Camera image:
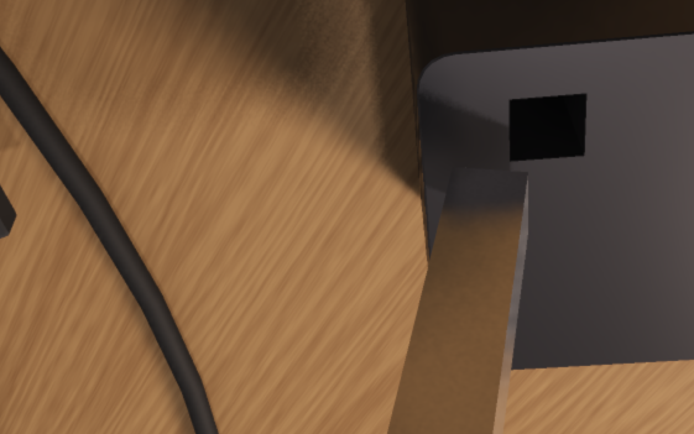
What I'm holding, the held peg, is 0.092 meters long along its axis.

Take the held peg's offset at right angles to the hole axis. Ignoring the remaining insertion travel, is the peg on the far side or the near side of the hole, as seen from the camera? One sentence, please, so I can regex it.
It is on the far side.

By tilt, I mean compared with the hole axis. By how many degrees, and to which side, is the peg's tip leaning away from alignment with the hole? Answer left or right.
14 degrees, right

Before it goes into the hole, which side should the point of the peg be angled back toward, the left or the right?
It should be angled back toward the left.

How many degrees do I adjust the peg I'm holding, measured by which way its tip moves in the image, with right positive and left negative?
-14°

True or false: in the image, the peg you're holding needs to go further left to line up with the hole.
False
